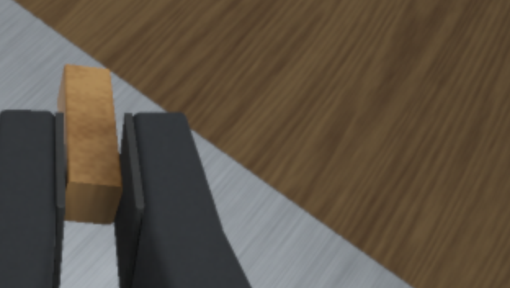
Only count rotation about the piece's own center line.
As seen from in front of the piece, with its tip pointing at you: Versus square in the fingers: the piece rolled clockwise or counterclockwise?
counterclockwise
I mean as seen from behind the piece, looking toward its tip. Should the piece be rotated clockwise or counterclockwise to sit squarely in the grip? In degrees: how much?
counterclockwise, 7°
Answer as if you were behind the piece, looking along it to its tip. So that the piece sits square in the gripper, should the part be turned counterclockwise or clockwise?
counterclockwise
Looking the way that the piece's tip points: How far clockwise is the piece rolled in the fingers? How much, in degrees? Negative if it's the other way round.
7
